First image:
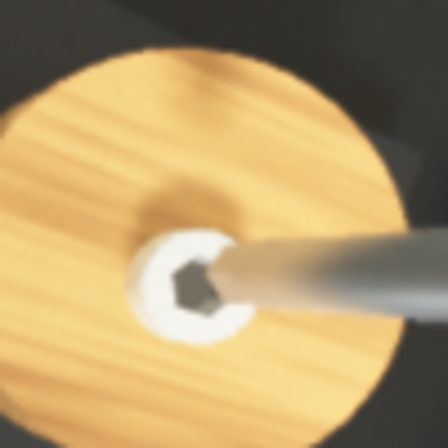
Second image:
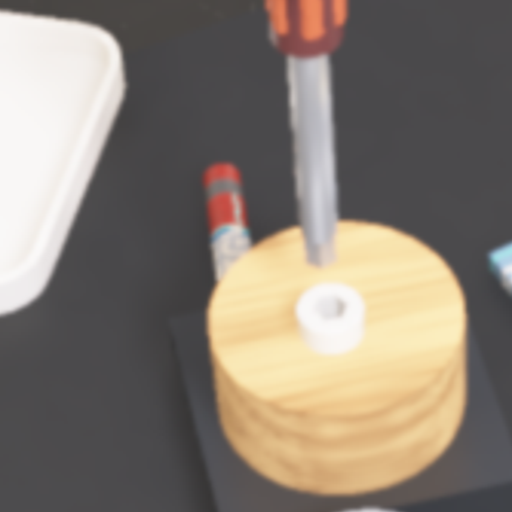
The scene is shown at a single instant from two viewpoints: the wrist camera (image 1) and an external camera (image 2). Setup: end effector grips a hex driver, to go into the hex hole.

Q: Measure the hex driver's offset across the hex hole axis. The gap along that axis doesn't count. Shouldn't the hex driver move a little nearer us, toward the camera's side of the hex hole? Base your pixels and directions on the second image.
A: Yes
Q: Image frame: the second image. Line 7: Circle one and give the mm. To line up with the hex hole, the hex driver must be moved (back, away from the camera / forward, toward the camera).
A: Forward, toward the camera, 1.2 mm
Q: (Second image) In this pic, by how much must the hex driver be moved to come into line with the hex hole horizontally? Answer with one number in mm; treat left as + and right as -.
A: -1.6 mm
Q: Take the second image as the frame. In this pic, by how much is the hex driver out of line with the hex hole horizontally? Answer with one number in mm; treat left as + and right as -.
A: +1.6 mm
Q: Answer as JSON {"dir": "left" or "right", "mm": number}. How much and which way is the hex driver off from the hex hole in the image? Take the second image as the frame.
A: {"dir": "left", "mm": 1.6}
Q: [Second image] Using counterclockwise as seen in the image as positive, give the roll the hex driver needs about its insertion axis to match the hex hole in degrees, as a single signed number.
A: -21
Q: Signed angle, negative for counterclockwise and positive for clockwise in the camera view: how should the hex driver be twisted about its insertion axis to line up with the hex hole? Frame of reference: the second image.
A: 21°
